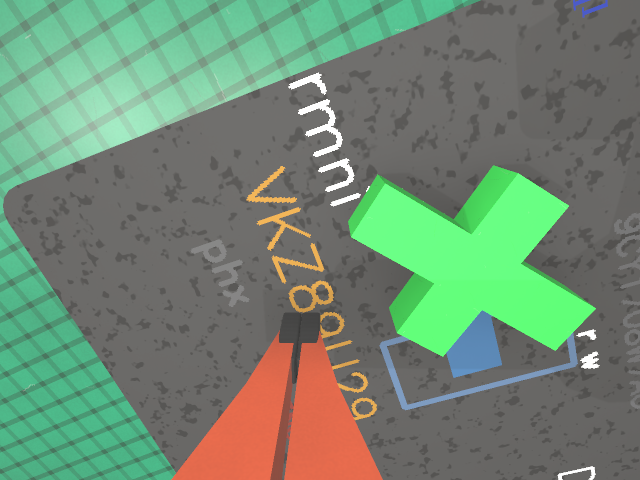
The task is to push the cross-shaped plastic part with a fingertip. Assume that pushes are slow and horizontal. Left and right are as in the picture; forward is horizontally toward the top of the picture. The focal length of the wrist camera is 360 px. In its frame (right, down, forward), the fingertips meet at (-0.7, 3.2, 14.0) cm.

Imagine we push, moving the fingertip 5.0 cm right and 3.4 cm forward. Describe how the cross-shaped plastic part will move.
It slides, and turns clockwise by about 15° (seen from above).
